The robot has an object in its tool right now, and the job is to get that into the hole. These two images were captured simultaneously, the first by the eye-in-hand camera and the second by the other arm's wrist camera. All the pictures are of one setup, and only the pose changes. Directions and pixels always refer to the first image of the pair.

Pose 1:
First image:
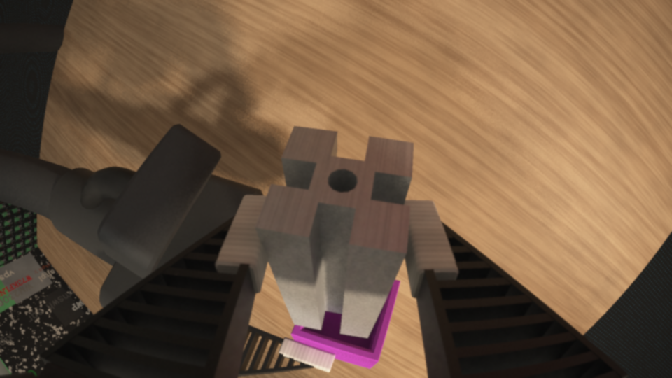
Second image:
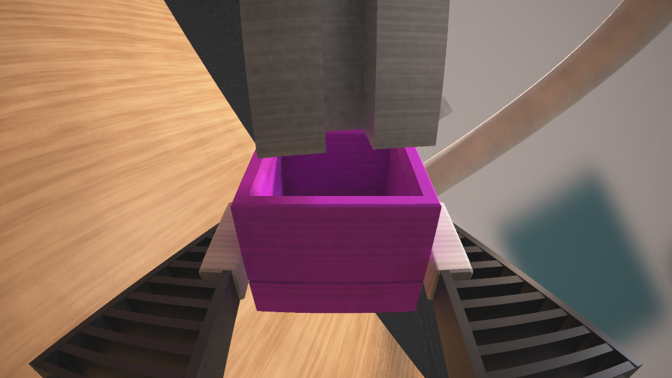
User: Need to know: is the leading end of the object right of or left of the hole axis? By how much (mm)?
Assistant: left, 5 mm
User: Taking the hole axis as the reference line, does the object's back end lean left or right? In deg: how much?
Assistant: 0°
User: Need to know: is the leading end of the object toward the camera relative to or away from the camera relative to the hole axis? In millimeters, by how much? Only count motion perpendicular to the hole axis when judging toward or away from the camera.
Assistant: away, 1 mm
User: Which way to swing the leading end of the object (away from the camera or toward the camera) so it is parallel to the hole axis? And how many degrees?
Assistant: away, 1°
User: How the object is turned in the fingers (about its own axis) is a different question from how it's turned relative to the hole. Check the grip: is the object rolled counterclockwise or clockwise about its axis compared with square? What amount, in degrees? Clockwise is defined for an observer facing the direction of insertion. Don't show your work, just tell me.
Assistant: clockwise, 9°
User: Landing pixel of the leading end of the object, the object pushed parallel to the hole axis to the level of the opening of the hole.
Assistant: (337, 305)
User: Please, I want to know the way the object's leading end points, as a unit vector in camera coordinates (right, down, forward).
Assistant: [-0.01, 0.60, 0.80]

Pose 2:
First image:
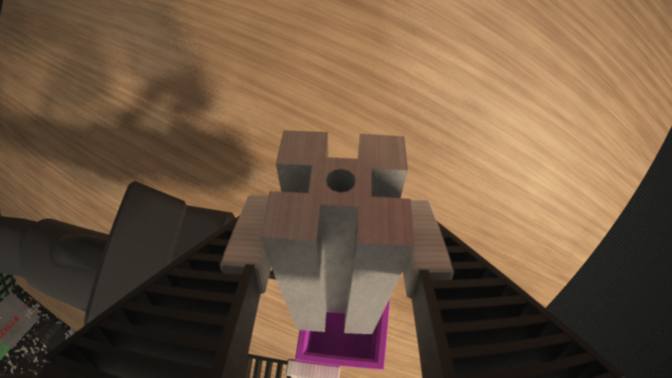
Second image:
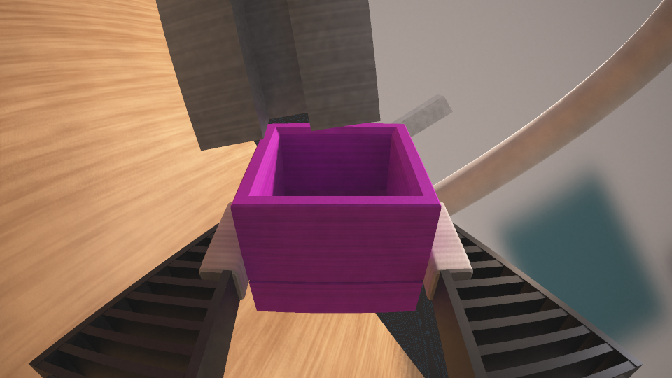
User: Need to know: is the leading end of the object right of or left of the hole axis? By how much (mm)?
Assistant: left, 4 mm
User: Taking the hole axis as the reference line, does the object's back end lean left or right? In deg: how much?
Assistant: left, 1°
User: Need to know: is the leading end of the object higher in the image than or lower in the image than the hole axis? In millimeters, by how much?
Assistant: higher, 9 mm
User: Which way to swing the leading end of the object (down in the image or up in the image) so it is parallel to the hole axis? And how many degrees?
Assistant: up, 8°
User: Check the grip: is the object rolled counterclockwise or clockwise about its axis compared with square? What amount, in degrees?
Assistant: clockwise, 2°
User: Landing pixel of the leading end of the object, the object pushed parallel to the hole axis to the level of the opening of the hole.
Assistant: (335, 303)
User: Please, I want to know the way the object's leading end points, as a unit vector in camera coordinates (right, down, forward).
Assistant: [-0.01, 0.60, 0.80]

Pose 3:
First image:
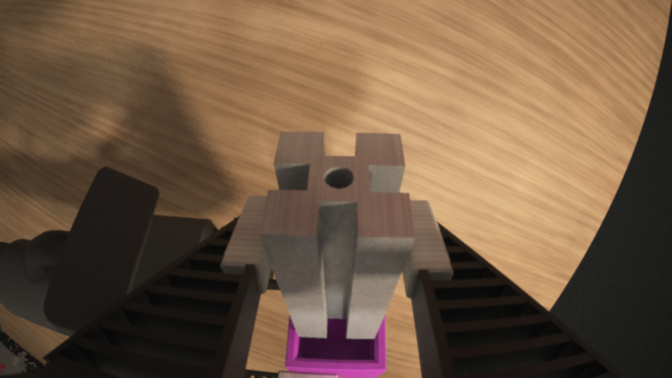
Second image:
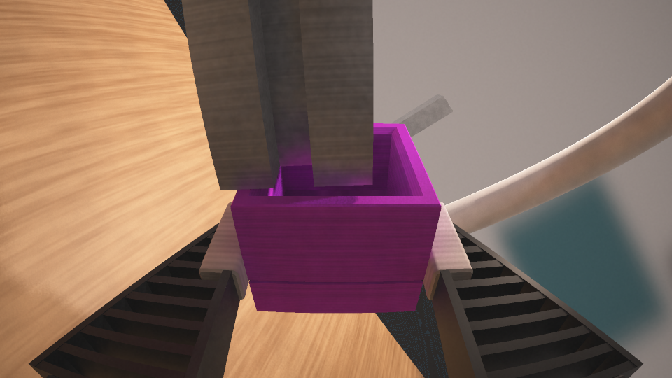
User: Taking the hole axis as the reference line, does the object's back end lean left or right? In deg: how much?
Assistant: left, 1°
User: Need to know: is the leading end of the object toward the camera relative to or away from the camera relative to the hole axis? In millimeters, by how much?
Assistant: away, 8 mm
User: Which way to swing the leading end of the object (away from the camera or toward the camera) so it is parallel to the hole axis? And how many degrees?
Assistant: away, 2°
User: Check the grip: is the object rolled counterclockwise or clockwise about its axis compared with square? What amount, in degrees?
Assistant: 0°
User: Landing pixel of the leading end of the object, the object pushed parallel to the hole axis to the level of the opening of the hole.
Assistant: (337, 304)
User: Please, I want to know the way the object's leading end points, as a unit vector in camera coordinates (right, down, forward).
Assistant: [0.00, 0.64, 0.77]

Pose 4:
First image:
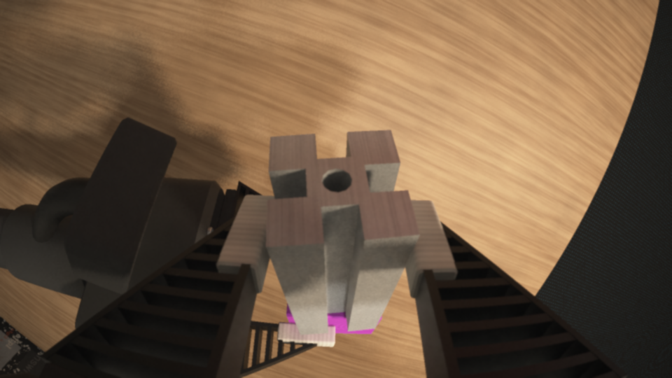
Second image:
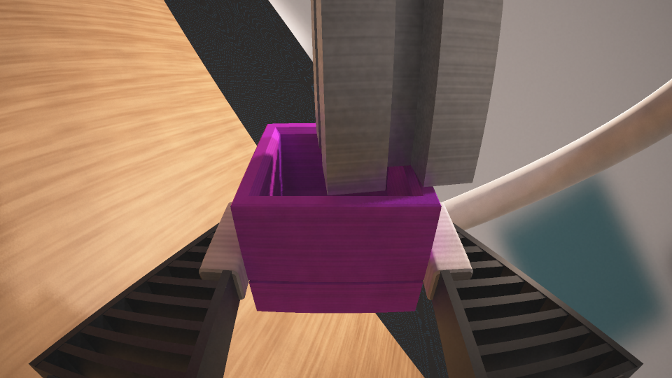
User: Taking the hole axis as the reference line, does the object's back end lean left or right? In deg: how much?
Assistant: left, 2°
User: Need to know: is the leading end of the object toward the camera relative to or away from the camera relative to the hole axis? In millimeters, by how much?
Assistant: toward, 11 mm
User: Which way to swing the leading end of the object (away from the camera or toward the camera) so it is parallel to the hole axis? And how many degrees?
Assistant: away, 1°
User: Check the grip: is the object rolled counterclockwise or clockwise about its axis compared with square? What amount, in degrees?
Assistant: counterclockwise, 7°
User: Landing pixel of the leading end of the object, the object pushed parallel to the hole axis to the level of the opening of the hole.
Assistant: (334, 298)
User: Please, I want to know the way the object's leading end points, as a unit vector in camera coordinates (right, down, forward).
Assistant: [-0.01, 0.60, 0.80]
